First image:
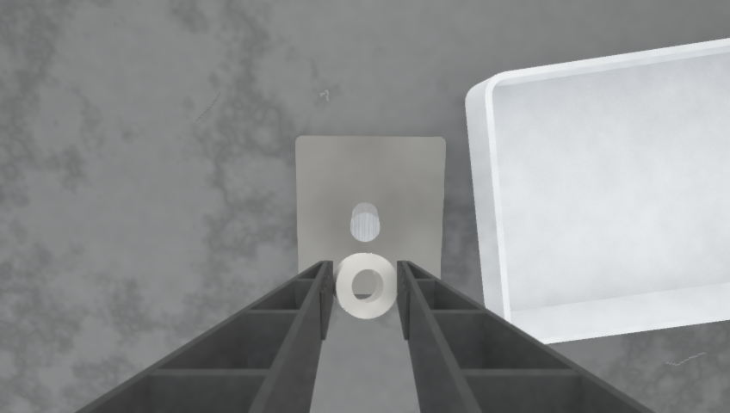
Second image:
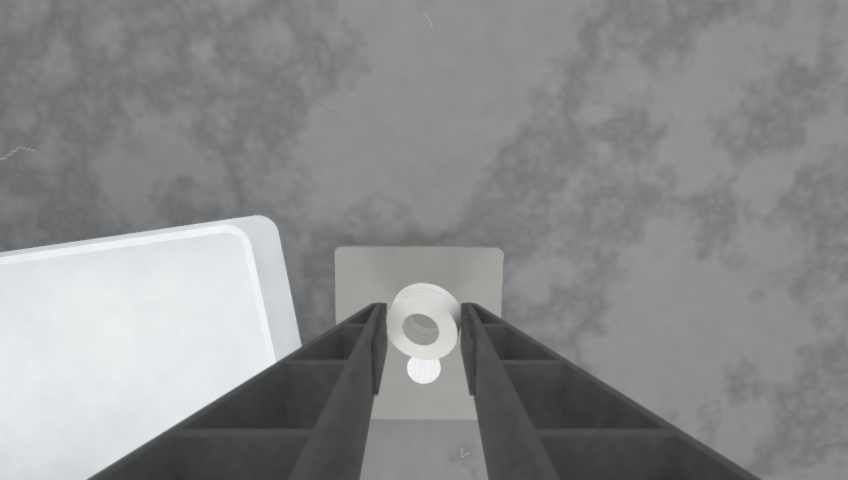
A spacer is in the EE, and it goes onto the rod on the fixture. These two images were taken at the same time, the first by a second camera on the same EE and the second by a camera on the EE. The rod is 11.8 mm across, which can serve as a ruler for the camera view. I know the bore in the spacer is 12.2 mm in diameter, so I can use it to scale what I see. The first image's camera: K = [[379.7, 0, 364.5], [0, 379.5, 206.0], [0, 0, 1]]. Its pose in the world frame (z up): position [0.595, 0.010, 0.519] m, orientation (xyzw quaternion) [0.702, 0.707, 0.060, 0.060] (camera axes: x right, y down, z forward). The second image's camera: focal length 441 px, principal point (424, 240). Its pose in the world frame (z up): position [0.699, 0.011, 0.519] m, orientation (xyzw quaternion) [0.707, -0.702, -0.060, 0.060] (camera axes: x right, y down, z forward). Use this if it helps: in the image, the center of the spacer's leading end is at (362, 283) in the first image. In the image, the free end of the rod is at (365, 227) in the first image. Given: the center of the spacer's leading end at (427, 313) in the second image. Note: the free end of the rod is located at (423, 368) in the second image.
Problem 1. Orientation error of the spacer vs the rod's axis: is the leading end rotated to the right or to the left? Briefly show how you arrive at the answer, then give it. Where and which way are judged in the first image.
Leading end at (362, 283)
10 mm back along its center line: (368, 286)
If it were straight, that would be at (361, 293)
The difference has a component of 6.5 px to the right
At about 2.72 px/mm, that's 6.5 / 2.72 = 2.4 mm
Its tail end leans asin(2.4 / 10) = 14° that way, so its leading end points to the left
So: left
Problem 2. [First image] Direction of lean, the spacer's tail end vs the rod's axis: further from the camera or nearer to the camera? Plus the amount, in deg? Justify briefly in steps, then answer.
Leading end at (362, 283)
10 mm back along its center line: (368, 286)
If it were straight, that would be at (361, 293)
The difference has a component of 6.8 px nearer to the camera
At about 2.58 px/mm, that's 6.8 / 2.58 = 2.6 mm
Its tail end leans asin(2.6 / 10) = 15° that way, so its leading end points further from the camera
So: 15 degrees nearer
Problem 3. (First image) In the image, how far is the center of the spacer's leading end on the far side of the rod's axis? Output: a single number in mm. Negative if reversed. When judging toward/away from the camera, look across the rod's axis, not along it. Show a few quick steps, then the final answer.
The first image: leading end at (362, 283), rod at (365, 227)
The second image: leading end at (427, 313), rod at (423, 368)
Let g be the gap along the axis, d the offset away from the first image's camera, and s the offset to the right in the first image
s ≈ -0.9 mm
In the first image it looks 22.0 mm out along the axis: 0.22 g + 0.97 d + 0.01 s = 22.0
In the second image it looks -17.6 mm out along the axis: 0.44 g - 0.9 d - 0.01 s = -17.6
Solving: g = 4.4 mm, d = 21.7 mm
So: 21.7
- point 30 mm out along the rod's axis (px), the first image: (365, 248)
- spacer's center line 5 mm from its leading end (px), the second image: (423, 322)
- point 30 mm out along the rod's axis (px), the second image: (423, 415)
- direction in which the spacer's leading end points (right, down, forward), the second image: [0.24, -0.41, 0.88]
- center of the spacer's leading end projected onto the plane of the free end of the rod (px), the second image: (427, 309)
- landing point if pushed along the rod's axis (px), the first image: (362, 279)
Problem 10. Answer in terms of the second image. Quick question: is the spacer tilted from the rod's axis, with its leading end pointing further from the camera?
no
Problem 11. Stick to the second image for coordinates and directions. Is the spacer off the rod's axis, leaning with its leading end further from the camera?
no
